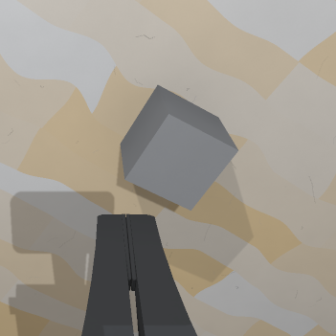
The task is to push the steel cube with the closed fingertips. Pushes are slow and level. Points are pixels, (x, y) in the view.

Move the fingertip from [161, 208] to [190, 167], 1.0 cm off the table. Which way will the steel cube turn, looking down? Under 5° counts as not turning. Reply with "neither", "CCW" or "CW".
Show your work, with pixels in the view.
In the view, it goes mostly up.
The center of mass is at [174, 146]. Projected to the push's height, it's at [170, 137].
The push's line passes right of the center of mass.
Pushing up, right of the center of mass, turns it counterclockwise.
Answer: CCW
